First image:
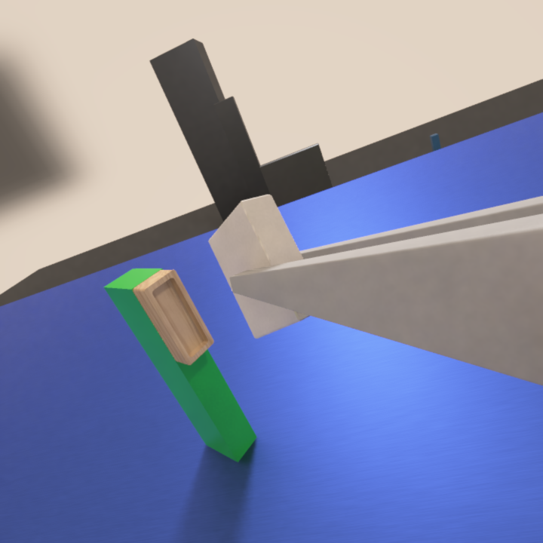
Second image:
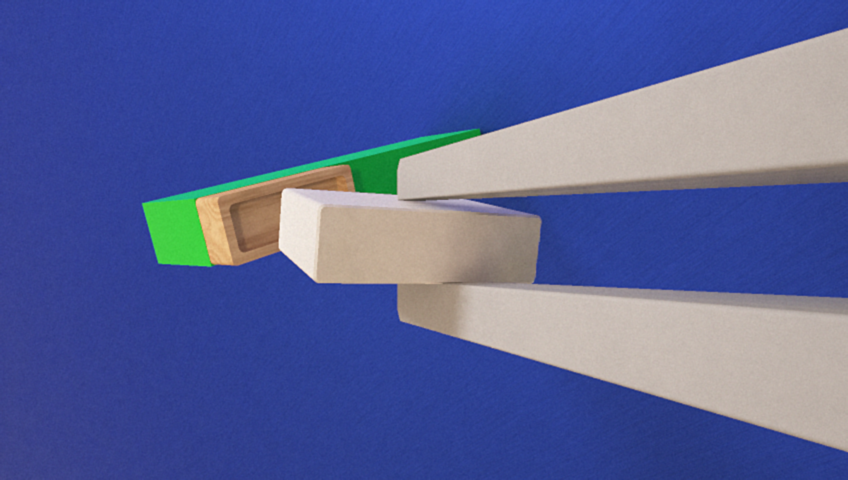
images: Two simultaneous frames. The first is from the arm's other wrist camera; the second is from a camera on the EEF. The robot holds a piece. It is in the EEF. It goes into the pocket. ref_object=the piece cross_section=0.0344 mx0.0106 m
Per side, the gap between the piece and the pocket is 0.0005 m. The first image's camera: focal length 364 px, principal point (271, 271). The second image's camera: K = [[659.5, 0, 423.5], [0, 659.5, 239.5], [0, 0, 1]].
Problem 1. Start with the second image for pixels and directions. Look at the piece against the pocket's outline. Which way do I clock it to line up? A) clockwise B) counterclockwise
B
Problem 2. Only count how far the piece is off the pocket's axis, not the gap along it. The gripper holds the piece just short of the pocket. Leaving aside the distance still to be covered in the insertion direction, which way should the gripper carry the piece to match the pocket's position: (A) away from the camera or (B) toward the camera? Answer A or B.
A
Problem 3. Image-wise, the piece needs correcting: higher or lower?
Higher
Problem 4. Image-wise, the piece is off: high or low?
Low
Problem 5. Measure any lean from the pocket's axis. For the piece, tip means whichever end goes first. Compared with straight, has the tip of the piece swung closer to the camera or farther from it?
farther
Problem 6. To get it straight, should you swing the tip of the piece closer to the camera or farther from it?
closer
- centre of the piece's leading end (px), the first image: (244, 283)
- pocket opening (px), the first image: (181, 318)
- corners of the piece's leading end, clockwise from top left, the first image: (207, 240), (234, 231), (280, 326), (254, 340)
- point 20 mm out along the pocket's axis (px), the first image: (210, 322)
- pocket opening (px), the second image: (296, 211)
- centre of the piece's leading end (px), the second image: (378, 223)
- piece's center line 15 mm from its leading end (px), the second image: (409, 236)
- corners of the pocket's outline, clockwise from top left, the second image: (228, 205), (344, 174), (353, 216), (240, 254)
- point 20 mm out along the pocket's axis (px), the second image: (347, 208)
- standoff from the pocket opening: 50.4 mm
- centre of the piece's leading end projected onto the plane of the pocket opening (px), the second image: (229, 227)
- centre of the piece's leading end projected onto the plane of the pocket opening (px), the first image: (162, 280)
